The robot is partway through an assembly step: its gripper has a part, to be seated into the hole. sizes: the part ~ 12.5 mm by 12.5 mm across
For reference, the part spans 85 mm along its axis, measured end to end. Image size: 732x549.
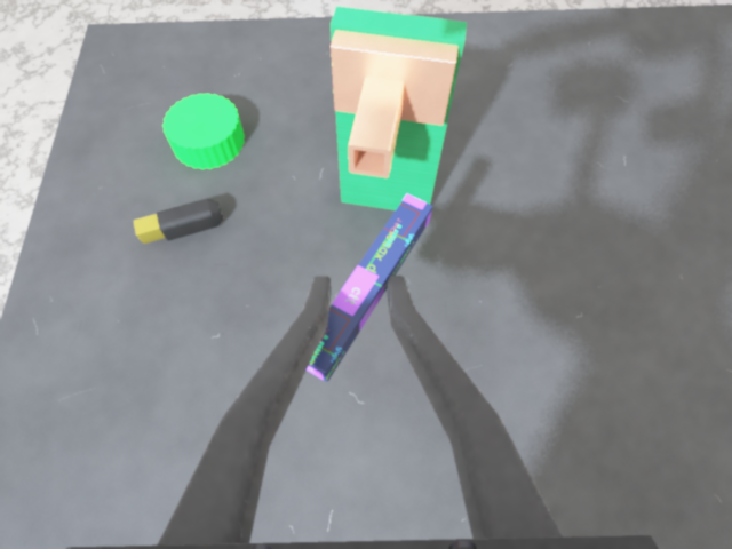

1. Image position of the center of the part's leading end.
(418, 207)
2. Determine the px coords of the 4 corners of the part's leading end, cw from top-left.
(408, 194), (432, 205), (428, 220), (406, 209)
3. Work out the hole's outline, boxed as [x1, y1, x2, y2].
[353, 149, 384, 173]
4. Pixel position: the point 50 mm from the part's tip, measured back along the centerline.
(360, 296)
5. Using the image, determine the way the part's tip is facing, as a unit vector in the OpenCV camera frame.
[0.51, -0.76, 0.40]
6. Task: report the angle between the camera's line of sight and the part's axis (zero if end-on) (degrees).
57°
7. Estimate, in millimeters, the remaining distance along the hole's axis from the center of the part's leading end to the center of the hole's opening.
23.0 mm
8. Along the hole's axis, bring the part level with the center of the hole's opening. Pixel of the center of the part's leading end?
(425, 166)
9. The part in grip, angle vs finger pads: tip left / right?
Right
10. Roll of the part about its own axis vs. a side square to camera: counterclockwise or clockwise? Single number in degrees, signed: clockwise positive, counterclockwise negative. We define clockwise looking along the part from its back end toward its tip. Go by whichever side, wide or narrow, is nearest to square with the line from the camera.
-13
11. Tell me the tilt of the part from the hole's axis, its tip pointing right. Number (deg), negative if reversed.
20
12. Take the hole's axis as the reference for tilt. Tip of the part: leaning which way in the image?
Right
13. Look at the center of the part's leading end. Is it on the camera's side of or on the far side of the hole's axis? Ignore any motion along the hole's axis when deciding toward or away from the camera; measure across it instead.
Camera's side
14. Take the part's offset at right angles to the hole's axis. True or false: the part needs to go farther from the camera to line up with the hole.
True
